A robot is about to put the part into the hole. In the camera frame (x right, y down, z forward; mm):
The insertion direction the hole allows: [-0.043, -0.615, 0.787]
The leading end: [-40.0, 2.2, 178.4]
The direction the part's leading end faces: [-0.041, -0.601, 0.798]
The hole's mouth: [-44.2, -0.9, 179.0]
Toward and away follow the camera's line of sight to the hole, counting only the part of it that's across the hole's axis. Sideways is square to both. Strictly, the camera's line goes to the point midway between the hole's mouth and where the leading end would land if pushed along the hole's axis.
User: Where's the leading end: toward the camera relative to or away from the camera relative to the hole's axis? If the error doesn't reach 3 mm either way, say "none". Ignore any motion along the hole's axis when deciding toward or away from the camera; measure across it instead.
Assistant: none
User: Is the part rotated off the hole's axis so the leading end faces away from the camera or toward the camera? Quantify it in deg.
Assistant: Away, 1°
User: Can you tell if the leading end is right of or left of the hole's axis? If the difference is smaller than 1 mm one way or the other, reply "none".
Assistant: Right
